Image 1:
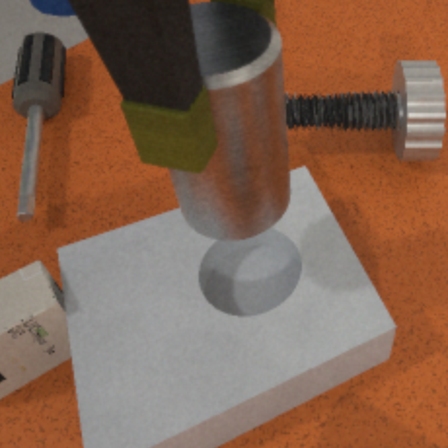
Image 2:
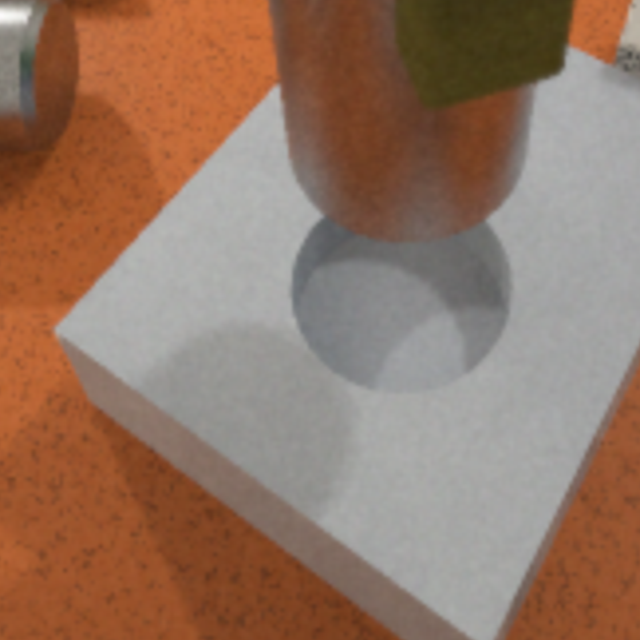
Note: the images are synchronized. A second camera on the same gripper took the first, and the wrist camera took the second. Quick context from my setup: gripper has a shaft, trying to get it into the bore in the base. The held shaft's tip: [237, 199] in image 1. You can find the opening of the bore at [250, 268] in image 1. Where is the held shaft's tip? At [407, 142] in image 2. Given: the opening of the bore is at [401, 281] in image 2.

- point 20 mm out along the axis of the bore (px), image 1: [245, 236]
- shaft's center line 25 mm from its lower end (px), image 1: [226, 141]
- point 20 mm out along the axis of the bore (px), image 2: [401, 214]
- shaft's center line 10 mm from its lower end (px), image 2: [407, 97]
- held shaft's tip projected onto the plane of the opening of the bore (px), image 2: [406, 283]
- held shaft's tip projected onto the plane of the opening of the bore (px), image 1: [249, 266]
